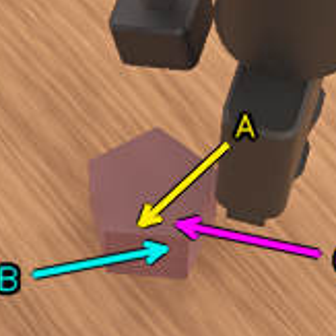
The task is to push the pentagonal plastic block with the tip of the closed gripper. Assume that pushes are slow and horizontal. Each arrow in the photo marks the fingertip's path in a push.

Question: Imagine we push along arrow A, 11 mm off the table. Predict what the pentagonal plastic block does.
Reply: It slides along with almost no turn.
